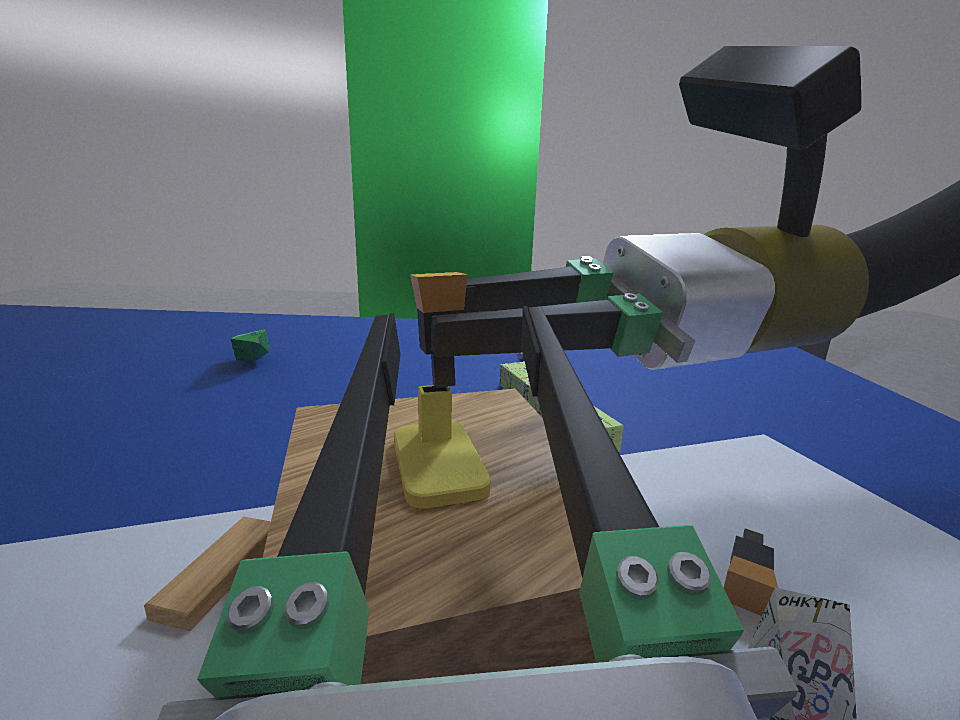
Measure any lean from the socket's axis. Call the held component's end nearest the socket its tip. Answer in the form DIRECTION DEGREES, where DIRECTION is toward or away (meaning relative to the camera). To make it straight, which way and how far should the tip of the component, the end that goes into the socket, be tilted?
away 4

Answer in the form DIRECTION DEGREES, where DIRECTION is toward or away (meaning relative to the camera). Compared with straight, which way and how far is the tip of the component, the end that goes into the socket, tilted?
toward 4

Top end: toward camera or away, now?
away

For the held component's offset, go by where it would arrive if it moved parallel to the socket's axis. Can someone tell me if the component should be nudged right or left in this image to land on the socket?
It should be nudged left.

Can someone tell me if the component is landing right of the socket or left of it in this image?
It's landing right of it.

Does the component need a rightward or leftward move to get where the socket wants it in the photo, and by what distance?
Leftward, 4.0 mm

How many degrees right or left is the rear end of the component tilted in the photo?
3° left.
